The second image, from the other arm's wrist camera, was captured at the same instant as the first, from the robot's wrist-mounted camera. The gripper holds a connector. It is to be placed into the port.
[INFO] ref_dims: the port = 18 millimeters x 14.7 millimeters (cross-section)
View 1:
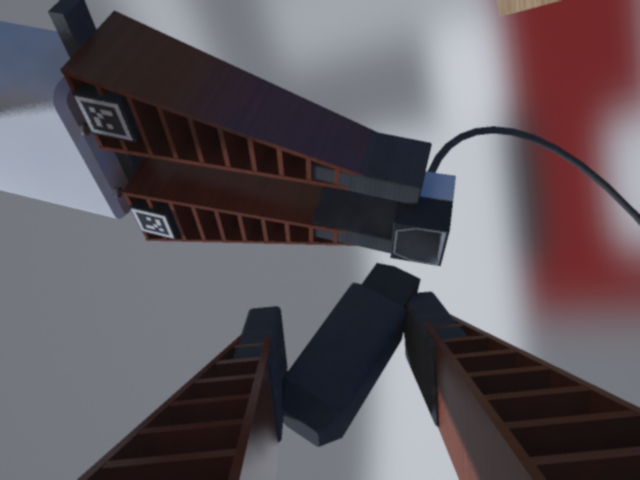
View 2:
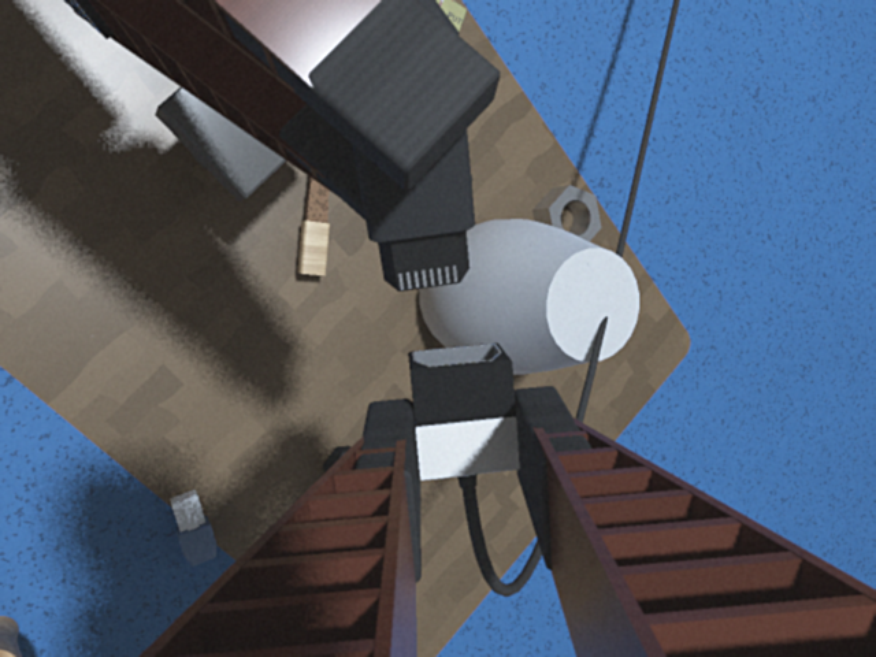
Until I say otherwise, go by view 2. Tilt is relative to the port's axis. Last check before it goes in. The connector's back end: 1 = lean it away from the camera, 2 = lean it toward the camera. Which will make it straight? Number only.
1

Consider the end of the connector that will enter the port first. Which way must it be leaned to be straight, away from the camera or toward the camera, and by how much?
Toward the camera, 20°

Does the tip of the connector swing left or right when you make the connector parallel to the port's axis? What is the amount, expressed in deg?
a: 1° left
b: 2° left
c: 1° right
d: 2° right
b

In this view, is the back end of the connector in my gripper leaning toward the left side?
Yes

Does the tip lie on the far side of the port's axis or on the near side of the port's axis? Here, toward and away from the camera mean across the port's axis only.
near side

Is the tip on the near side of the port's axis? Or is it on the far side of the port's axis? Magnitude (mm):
near side, 5.2 mm

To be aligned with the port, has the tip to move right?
yes

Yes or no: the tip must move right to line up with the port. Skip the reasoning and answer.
yes

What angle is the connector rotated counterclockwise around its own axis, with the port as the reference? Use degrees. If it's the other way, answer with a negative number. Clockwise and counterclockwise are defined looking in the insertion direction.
0
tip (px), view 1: (396, 283)
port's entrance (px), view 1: (418, 245)
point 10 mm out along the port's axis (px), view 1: (414, 271)
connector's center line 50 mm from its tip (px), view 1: (303, 423)
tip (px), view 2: (426, 272)
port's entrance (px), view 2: (457, 355)
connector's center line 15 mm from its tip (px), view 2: (417, 202)
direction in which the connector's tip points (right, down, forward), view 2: [0.11, 0.85, 0.51]
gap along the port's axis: 19.0 mm
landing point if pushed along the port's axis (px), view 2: (434, 362)
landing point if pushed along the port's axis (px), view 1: (404, 234)

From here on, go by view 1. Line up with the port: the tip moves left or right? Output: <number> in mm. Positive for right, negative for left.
+4.8

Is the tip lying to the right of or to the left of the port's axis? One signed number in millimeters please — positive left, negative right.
+4.8
